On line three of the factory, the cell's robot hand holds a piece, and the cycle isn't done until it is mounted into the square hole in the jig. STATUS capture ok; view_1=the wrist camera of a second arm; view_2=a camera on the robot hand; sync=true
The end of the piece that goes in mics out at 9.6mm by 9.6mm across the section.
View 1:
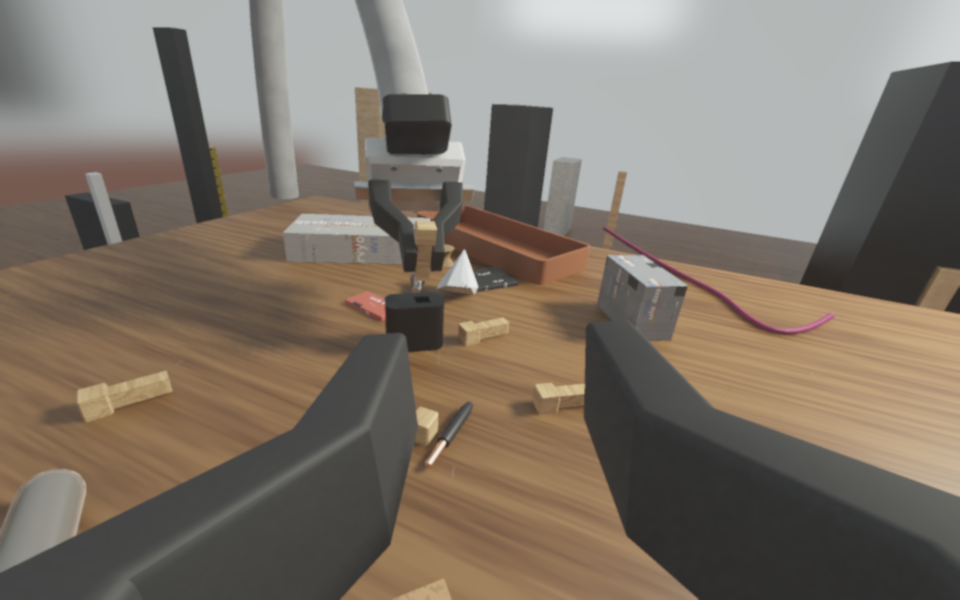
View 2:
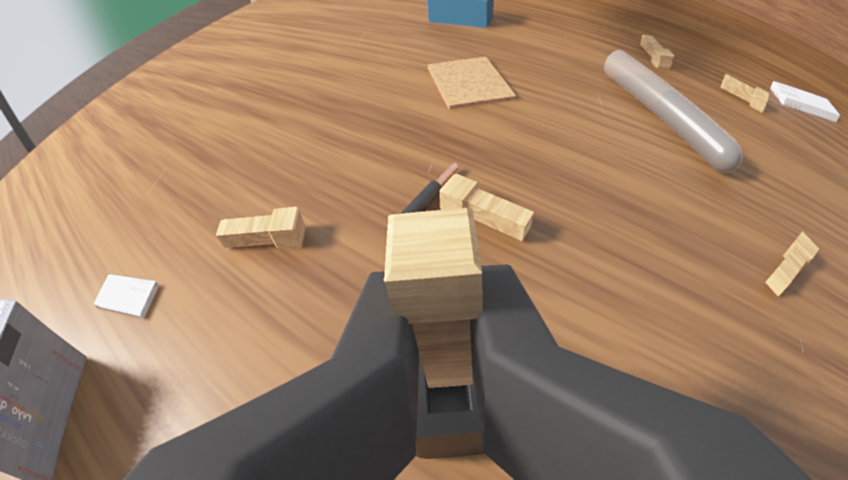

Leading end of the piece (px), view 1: (421, 277)
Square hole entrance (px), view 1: (422, 299)
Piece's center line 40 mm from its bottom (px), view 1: (425, 225)
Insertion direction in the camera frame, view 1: [-0.07, 0.90, 0.43]
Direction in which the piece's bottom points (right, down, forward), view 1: [-0.14, 0.85, 0.50]
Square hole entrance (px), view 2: (447, 391)
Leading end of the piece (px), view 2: (449, 366)
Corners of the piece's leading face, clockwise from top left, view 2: (427, 349), (469, 346), (472, 384), (428, 387)
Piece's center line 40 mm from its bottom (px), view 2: (431, 242)
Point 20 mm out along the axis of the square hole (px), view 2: (446, 363)
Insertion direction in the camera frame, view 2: [0.06, 0.63, 0.78]
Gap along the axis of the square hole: 17.4 mm
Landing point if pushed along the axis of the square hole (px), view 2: (450, 390)
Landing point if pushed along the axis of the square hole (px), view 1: (421, 299)
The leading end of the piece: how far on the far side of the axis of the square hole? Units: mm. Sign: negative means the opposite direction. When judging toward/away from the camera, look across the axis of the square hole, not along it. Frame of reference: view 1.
-0.2
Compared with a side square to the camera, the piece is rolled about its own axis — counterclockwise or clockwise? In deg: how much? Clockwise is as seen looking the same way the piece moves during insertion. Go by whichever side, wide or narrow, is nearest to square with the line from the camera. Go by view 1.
Can't tell exactly from this view: probably between 4° clockwise and 31° counterclockwise. A closer look or another angle would help.
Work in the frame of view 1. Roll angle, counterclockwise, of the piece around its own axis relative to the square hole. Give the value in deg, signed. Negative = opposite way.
-2
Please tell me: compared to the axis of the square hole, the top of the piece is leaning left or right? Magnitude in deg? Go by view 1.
Right, 3°
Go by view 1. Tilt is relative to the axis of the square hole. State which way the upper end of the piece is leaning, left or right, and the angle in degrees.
Right, 3 degrees
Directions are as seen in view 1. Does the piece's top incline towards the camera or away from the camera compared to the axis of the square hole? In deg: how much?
Towards, 5°
